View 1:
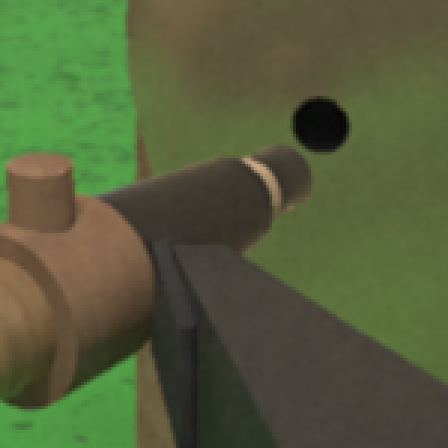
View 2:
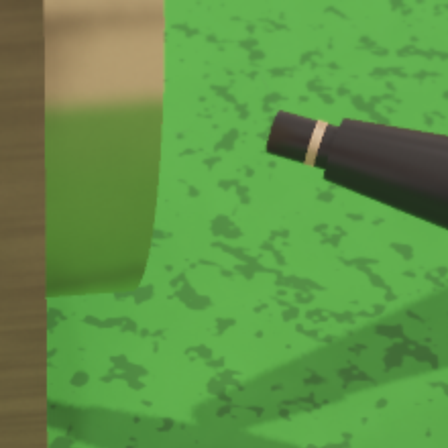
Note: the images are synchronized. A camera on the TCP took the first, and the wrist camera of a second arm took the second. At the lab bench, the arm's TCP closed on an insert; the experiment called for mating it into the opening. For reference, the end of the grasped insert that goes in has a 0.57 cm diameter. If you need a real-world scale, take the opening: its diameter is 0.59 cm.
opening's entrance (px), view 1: (320, 125)
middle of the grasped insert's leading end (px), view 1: (286, 174)
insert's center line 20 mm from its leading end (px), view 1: (153, 244)
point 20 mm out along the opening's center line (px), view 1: (303, 180)
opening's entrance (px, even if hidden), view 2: (133, 133)
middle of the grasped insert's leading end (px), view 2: (272, 131)
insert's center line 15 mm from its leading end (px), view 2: (382, 162)
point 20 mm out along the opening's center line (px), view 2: (282, 122)
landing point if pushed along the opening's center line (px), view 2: (135, 141)
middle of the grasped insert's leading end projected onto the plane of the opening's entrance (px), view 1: (303, 124)
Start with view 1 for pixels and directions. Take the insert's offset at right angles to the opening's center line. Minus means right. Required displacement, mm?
-1.7 mm
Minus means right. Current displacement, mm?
1.7 mm
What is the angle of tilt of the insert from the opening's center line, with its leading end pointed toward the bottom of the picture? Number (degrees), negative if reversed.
-5
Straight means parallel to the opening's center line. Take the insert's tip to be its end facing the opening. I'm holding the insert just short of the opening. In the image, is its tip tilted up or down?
Up
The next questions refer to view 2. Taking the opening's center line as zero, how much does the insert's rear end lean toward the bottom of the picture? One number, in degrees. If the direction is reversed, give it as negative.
19
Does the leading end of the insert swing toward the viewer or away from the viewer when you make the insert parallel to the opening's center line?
toward
